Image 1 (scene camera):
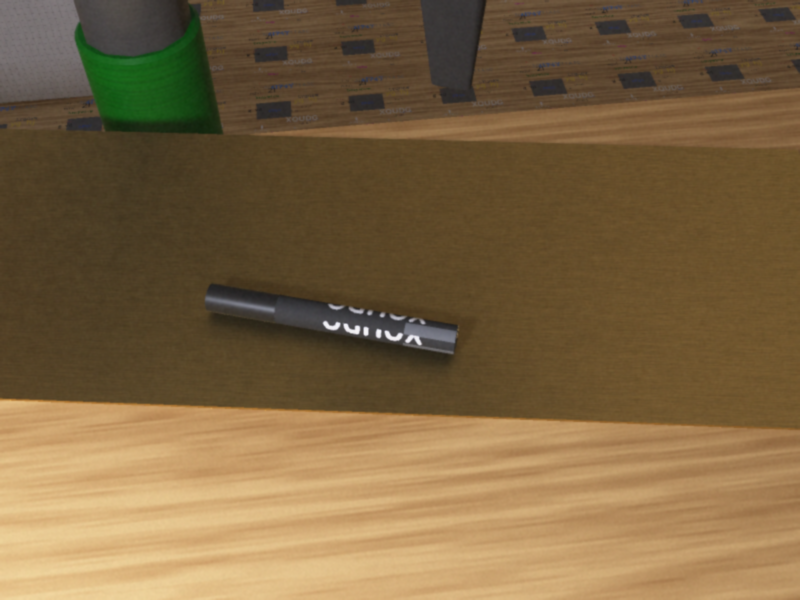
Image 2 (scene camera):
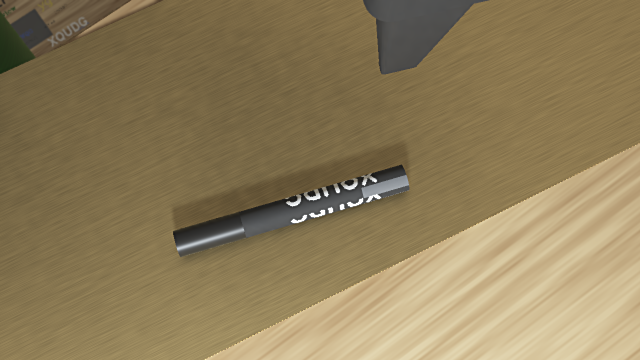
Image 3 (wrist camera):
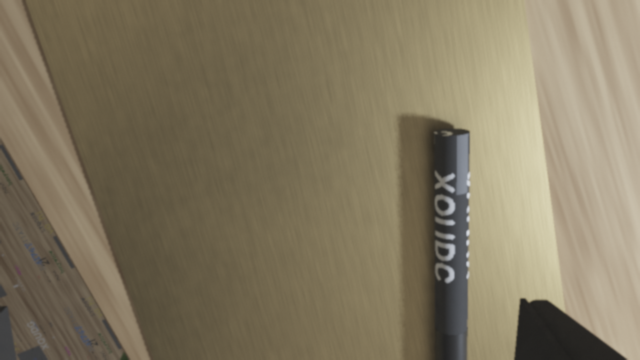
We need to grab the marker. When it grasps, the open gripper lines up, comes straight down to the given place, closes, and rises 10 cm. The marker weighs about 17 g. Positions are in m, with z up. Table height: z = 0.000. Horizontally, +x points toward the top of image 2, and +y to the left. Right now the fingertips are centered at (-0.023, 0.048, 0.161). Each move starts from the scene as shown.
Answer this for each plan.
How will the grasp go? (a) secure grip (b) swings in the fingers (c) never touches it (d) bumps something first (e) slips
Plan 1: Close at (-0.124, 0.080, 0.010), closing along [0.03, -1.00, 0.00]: d
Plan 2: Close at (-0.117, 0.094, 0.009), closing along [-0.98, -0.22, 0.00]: a
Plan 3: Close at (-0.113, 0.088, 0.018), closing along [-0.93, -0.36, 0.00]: c
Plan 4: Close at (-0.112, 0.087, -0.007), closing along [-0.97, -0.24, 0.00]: d
